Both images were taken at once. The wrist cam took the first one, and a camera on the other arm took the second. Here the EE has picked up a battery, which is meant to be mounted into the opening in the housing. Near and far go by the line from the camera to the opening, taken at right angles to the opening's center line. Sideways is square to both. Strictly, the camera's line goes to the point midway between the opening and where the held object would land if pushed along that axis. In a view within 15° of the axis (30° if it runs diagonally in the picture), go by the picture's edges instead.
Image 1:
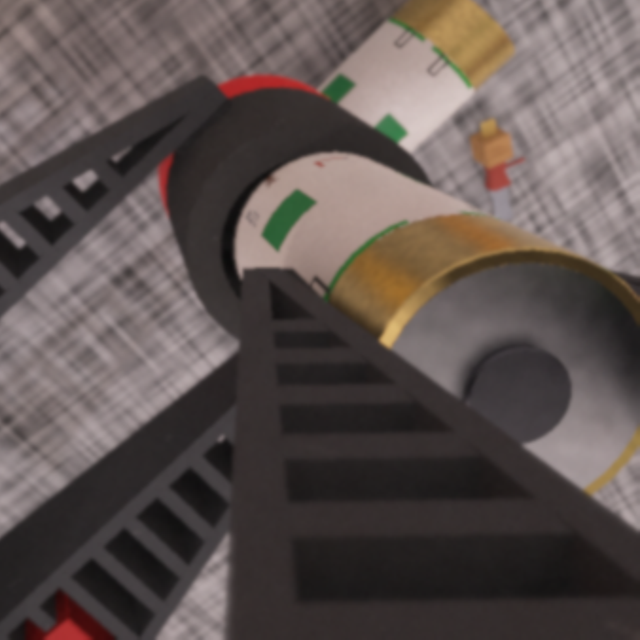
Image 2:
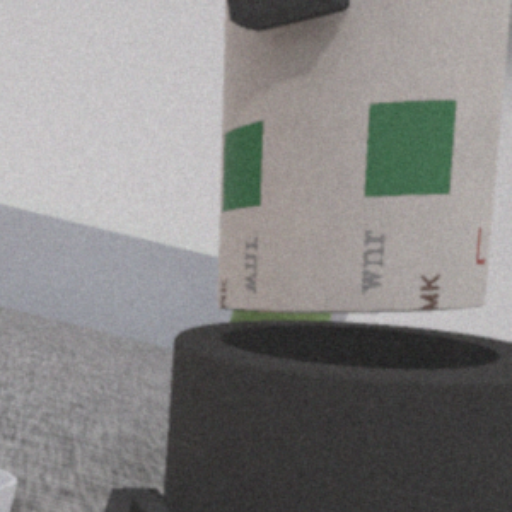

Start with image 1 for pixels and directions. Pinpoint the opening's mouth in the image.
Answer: [313, 244]
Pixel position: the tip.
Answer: [326, 243]
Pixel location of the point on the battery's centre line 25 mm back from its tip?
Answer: [382, 287]
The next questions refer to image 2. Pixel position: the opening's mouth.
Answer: [351, 343]
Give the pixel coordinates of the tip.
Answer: [342, 307]
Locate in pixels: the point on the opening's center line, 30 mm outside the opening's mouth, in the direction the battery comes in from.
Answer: [380, 111]
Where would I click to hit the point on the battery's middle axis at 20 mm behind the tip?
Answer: [350, 157]
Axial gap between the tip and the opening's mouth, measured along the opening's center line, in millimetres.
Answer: 5 mm
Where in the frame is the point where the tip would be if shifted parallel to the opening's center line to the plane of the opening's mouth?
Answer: [338, 341]
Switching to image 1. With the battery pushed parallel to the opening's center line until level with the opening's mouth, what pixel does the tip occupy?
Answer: [319, 234]
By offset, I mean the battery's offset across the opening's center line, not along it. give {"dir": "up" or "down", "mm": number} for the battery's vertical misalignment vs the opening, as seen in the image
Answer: {"dir": "up", "mm": 2}
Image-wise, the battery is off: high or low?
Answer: High
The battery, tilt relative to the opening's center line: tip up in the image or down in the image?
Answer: Down
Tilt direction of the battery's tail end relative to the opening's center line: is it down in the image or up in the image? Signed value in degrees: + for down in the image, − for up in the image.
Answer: -5
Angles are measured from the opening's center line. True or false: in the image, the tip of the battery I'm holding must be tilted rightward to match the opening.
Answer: True
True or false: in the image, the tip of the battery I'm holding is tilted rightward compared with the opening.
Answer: False
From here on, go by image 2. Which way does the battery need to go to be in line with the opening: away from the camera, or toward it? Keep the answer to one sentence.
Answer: It needs to go toward the camera.
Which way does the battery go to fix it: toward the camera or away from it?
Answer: Toward the camera, 2 mm.
